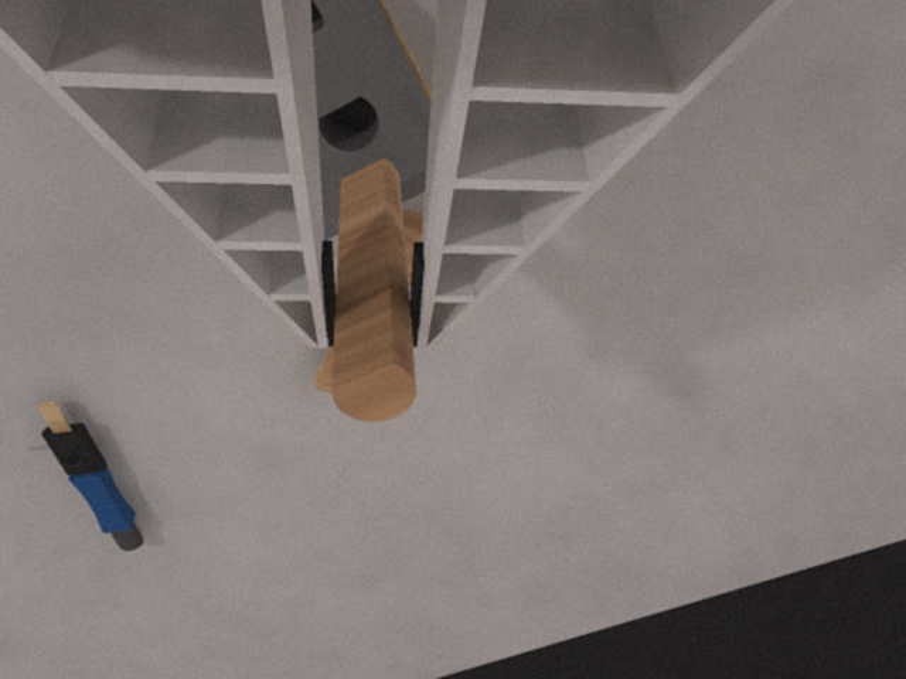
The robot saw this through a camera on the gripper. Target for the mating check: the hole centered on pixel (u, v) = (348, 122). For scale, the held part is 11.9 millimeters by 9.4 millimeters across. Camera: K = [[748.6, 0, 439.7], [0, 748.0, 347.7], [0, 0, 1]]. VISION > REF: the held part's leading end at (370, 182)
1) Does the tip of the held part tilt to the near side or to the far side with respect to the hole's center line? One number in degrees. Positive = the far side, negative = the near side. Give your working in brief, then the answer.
Tip at (370, 182)
50 mm back along its center line: (373, 339)
If it were straight, that would be at (365, 328)
The difference has a component of 10.4 px to the far side
At about 5.28 px/mm, that's 10.4 / 5.28 = 2.0 mm
Its tail end leans asin(2.0 / 50) = 2° that way, so its tip points to the near side
Answer: -2
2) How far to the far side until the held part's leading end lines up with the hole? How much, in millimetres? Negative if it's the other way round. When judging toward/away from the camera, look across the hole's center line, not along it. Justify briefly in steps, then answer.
Tip at (370, 182), hole at (348, 122)
Gap along the axis ≈ 9.2 mm
Pushed straight in, it lands at (371, 163)
Its miss has a component of 37.6 px to the far side
Scale that way ≈ 4.56 px/mm
Offset = 37.6 / 4.56 = 8.2 mm
Answer: -8.2
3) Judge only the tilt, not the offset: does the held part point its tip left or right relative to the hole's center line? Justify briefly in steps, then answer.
Tip at (370, 182)
50 mm back along its center line: (373, 339)
If it were straight, that would be at (365, 328)
The difference has a component of 9.4 px right
At about 6.63 px/mm, that's 9.4 / 6.63 = 1.4 mm
Its tail end leans asin(1.4 / 50) = 2° that way, so its tip points left
Answer: Left
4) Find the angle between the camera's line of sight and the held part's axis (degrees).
28°
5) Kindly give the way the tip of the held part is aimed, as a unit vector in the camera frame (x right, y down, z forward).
[-0.08, -0.65, 0.76]
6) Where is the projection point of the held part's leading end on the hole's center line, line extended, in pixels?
(346, 140)
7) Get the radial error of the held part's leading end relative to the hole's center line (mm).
9.8 mm
